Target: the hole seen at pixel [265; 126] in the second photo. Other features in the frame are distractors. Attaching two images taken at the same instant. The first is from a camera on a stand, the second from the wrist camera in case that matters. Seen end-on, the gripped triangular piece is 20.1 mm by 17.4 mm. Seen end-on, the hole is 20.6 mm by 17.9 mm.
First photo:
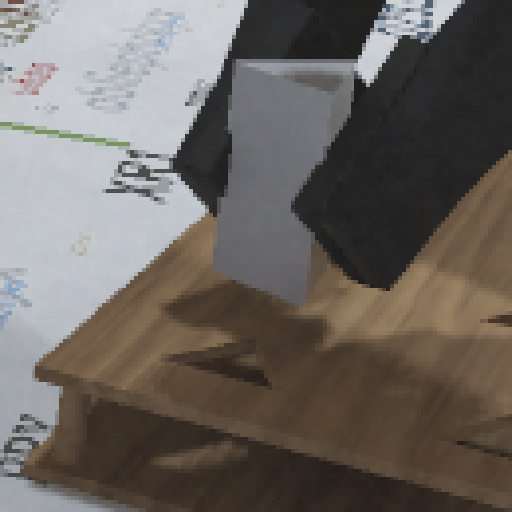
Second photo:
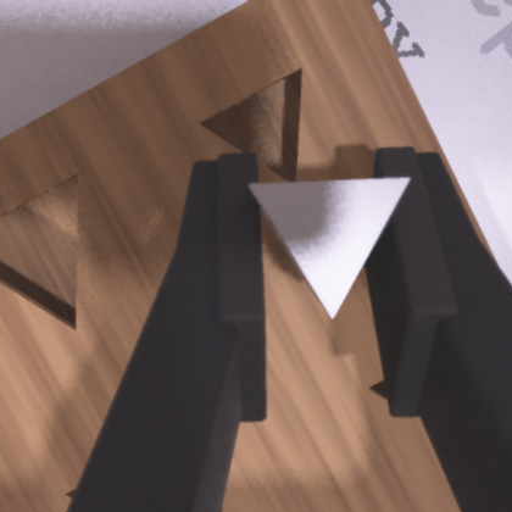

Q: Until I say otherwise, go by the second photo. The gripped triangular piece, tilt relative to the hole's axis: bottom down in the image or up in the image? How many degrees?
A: 2 deg down
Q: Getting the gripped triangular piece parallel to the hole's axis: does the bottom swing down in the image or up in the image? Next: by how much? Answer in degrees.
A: 2 deg up
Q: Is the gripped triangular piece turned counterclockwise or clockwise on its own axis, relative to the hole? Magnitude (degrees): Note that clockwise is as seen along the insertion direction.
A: 25 deg clockwise
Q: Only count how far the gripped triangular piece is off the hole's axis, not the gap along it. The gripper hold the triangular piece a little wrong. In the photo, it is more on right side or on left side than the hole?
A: Right side
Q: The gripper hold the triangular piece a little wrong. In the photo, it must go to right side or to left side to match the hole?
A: Left side
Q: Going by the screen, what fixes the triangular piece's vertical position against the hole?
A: Bring it higher
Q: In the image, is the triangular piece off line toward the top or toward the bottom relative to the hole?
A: Toward the bottom
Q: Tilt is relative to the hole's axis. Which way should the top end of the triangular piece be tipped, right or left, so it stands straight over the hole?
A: It should be tipped left.
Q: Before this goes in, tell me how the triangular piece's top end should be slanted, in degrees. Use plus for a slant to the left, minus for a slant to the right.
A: +2°
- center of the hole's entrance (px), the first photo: (231, 361)
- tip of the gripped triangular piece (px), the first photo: (280, 281)
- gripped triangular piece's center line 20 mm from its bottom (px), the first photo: (296, 162)
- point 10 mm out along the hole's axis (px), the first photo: (242, 303)
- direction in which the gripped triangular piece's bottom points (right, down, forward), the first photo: [-0.04, 0.86, 0.51]
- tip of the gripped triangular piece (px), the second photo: (308, 223)
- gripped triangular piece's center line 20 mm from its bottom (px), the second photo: (319, 225)
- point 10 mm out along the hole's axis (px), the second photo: (264, 121)
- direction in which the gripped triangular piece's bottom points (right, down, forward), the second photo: [0.02, -0.11, 0.99]
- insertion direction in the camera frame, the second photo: [0.06, -0.14, 0.99]
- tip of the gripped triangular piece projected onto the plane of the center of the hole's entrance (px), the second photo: (307, 220)
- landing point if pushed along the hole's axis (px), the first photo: (271, 325)
